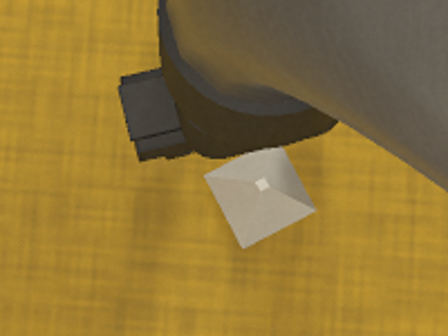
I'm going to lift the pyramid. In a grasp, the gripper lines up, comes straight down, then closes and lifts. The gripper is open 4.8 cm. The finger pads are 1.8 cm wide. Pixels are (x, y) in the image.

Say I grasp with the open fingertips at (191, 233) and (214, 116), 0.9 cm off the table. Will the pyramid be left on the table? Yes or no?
Yes
